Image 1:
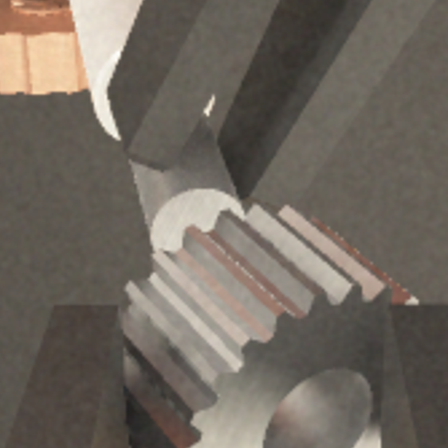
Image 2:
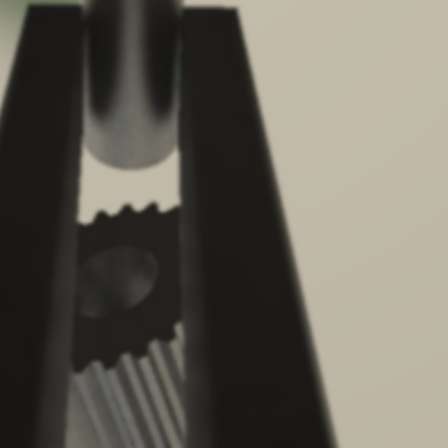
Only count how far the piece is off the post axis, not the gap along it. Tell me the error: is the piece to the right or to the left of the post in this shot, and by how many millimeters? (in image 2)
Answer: To the left, 1.9 millimeters
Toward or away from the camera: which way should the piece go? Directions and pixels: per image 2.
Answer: Away from the camera
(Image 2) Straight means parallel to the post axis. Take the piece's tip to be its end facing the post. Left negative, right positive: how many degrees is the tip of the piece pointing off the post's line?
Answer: -17°
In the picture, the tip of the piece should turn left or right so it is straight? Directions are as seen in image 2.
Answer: right
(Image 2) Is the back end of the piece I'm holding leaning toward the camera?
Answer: Yes.
